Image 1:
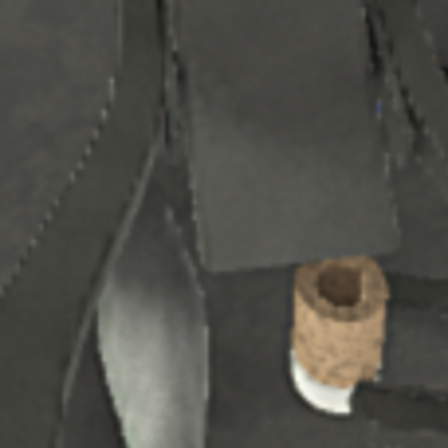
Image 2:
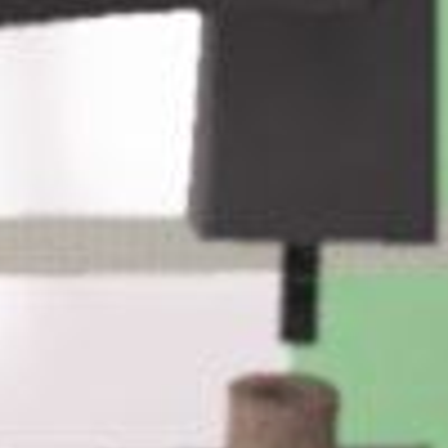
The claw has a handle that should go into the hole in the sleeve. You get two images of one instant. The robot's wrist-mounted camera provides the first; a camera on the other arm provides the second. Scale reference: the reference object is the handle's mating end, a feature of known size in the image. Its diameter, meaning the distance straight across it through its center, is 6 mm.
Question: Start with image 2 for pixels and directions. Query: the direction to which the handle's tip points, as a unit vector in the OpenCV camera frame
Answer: [-0.02, 0.99, 0.12]

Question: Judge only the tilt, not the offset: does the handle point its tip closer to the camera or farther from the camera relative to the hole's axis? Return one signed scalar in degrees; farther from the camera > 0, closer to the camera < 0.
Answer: -7

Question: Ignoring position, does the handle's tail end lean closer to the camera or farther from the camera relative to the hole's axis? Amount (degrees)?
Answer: Farther, 7°

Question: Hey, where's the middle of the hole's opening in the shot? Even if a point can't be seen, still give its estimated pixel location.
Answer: (282, 390)

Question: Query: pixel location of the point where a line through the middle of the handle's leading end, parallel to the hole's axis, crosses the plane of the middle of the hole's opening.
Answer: (296, 372)

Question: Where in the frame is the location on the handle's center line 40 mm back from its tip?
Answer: (308, 36)

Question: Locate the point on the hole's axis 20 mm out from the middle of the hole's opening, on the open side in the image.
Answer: (287, 238)

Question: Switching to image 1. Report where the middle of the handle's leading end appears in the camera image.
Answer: (297, 252)

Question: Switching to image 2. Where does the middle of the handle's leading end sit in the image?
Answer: (297, 342)

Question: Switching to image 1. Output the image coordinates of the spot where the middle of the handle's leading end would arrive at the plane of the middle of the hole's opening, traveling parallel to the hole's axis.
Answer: (296, 269)

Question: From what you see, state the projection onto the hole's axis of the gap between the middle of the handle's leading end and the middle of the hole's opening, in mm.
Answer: 4.1 mm

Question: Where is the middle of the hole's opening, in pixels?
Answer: (340, 282)

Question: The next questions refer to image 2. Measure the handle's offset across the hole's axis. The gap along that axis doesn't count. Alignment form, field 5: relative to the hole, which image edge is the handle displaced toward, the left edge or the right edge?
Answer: Right edge

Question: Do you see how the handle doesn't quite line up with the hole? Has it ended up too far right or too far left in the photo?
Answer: It's ended up too far right.

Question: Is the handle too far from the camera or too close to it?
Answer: Too far from the camera, by 7.0 mm.

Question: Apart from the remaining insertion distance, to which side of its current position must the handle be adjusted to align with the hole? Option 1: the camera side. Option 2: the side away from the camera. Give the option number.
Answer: 1

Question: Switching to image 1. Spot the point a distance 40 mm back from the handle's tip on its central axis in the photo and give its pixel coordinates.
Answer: (270, 63)
